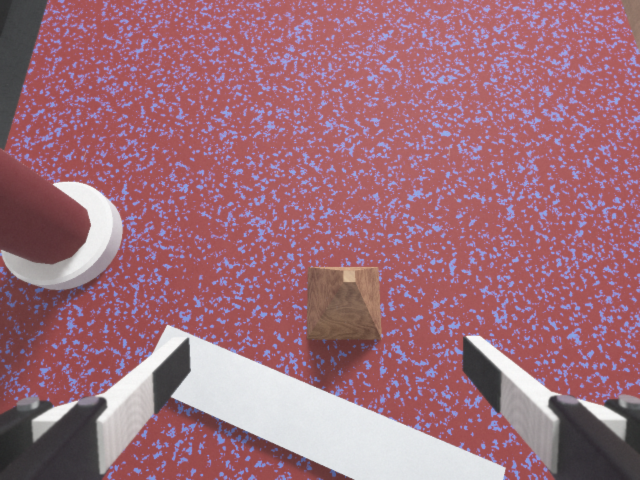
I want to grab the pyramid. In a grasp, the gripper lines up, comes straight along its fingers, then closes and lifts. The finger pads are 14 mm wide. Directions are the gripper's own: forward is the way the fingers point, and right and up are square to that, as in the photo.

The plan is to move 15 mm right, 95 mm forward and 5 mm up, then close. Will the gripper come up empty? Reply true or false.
false

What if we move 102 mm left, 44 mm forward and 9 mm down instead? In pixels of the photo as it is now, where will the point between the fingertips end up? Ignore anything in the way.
(122, 339)

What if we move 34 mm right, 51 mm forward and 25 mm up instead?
(392, 266)

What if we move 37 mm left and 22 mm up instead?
(229, 297)
